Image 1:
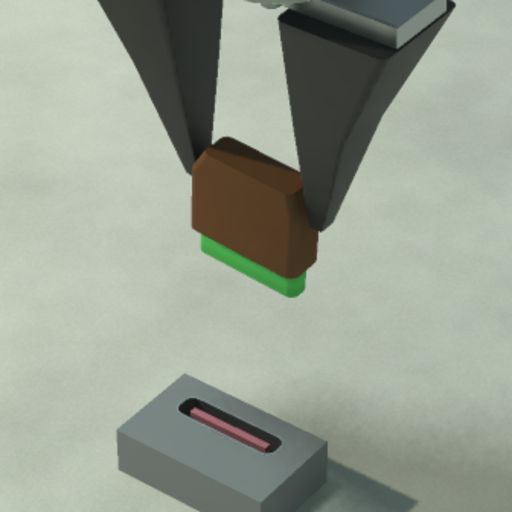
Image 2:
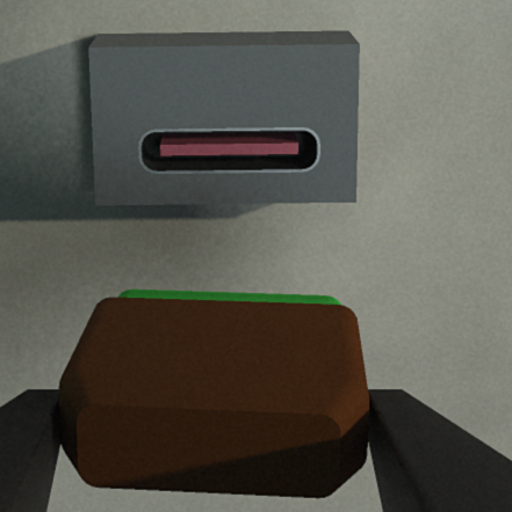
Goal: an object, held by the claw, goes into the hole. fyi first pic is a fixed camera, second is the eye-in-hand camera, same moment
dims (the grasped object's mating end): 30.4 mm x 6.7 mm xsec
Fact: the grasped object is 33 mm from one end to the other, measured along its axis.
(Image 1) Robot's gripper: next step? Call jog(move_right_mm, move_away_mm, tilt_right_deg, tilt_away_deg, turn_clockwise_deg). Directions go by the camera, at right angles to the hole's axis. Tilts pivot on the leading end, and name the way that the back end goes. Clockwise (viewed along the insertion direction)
jog(-6.3, -6.8, -2, 4, -1)
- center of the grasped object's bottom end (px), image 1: (252, 268)
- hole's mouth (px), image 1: (229, 425)
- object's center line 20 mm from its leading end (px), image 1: (255, 206)
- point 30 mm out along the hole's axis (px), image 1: (227, 335)
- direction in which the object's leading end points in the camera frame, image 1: [-0.01, 0.74, 0.68]
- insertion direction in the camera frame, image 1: [0.03, 0.78, 0.62]
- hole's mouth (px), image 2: (229, 150)
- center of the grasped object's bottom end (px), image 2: (228, 314)
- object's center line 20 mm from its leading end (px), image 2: (217, 388)
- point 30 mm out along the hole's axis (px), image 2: (232, 208)
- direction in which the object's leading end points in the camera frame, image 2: [0.08, -0.20, 0.98]
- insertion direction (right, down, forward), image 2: [0.00, -0.23, 0.97]
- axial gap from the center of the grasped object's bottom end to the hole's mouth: 45.9 mm
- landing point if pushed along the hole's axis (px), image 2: (225, 200)
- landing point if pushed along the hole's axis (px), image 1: (253, 408)
